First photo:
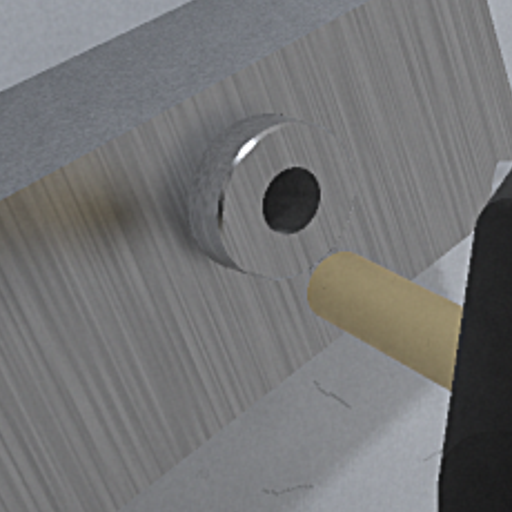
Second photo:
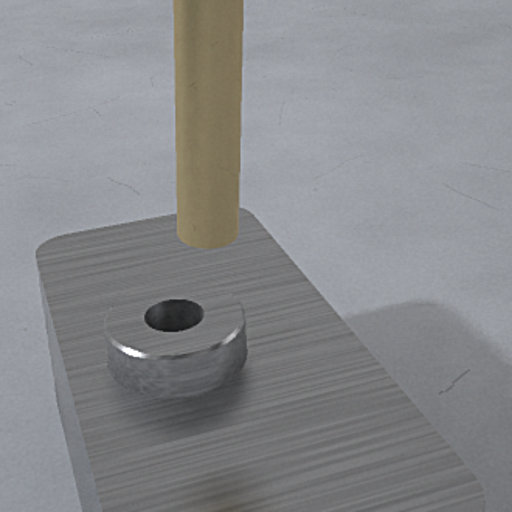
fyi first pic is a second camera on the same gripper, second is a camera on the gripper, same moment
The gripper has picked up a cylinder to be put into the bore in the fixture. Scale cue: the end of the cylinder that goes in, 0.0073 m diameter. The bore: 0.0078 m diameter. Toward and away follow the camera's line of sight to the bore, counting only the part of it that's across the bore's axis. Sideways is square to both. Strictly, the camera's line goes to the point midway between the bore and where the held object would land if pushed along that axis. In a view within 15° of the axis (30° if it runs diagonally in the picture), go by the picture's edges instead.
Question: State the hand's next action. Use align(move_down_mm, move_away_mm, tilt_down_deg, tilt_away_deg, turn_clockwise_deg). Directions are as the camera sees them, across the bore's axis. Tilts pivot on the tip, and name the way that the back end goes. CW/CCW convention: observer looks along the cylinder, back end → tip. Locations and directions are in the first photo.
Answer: align(-7.1, 2.1, -6, 4, 0)
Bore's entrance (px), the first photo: (292, 200)
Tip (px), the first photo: (338, 285)
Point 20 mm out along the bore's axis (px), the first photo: (410, 233)
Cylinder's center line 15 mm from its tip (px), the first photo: (424, 331)
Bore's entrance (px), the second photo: (174, 315)
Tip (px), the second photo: (207, 231)
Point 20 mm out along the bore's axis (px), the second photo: (162, 173)
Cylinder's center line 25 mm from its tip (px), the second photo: (208, 29)
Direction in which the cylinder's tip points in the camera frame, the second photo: [0.00, 0.89, 0.46]
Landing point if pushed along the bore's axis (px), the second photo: (214, 336)
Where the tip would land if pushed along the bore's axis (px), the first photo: (254, 257)
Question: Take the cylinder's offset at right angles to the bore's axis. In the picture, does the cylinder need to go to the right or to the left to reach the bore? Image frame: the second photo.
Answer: It needs to go to the left.
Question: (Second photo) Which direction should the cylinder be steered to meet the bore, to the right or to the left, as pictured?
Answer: It should be steered to the left.
